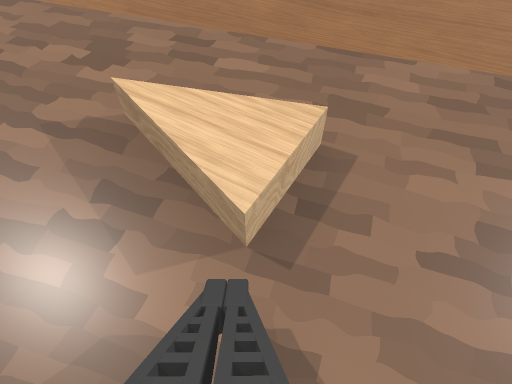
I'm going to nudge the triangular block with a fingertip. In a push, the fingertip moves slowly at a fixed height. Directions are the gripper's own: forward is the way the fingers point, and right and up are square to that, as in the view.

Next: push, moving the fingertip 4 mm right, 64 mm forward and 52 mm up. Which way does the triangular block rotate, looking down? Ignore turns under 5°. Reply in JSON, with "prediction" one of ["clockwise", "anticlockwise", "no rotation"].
{"prediction": "anticlockwise"}

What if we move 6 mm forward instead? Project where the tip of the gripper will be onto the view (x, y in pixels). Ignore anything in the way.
(228, 283)

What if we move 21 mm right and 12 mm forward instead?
(285, 275)

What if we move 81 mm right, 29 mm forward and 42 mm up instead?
(433, 157)
